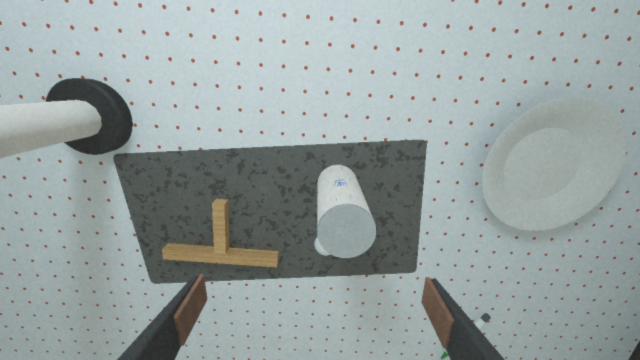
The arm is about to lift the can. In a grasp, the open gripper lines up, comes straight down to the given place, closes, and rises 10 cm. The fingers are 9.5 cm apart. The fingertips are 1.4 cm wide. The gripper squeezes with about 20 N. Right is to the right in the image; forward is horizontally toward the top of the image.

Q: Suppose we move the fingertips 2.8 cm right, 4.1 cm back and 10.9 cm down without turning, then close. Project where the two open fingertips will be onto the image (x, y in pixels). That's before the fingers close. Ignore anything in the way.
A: [293, 236] and [402, 238]

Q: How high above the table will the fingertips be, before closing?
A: 14.2 cm

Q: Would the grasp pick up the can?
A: No.
